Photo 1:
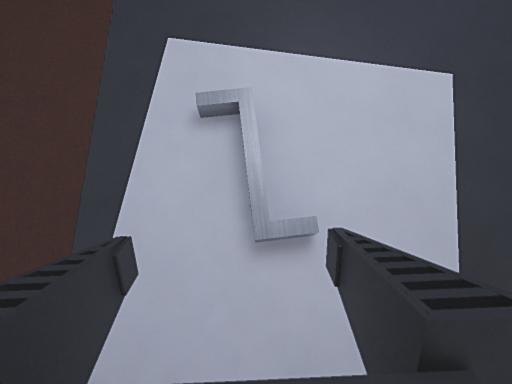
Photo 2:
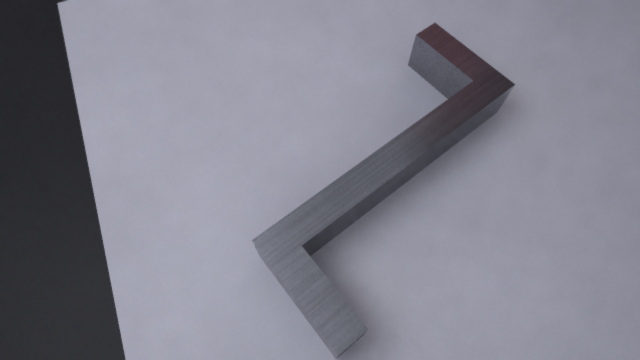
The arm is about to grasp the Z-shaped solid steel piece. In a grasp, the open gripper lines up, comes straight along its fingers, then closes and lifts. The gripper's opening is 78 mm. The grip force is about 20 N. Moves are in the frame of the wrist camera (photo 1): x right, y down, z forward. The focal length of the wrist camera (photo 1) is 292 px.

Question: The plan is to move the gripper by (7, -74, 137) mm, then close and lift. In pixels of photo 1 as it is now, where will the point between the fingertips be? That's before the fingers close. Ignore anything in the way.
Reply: (252, 135)

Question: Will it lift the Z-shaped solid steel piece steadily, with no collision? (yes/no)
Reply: no

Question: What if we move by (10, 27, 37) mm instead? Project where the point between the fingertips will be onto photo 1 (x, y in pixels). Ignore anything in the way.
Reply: (255, 287)

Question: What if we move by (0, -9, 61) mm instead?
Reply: (239, 216)

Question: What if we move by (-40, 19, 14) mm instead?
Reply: (146, 285)

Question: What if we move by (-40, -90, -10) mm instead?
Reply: (123, 16)

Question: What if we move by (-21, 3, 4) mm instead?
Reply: (182, 256)

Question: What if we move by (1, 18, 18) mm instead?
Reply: (237, 281)

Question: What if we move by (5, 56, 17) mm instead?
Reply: (244, 363)
